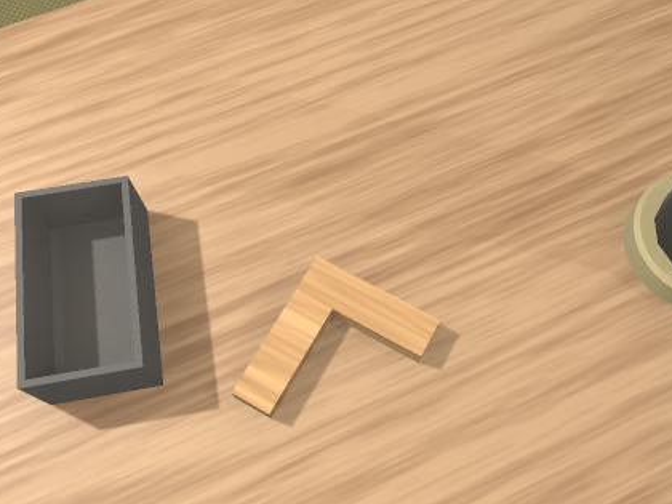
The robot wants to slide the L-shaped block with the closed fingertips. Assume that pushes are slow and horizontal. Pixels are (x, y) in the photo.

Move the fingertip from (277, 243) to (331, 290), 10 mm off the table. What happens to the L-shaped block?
It slides, and turns clockwise by about 15° (seen from above).
